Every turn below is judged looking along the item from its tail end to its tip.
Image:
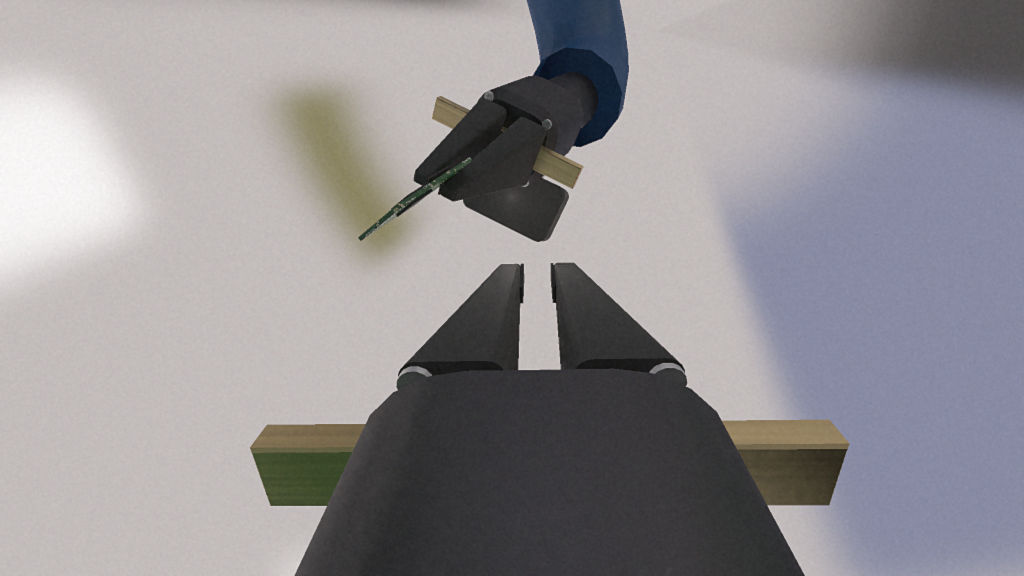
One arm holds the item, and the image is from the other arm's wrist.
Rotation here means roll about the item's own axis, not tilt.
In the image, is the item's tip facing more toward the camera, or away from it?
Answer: toward
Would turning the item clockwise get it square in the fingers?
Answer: yes
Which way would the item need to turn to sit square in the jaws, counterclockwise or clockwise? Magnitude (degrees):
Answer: clockwise, 31 degrees
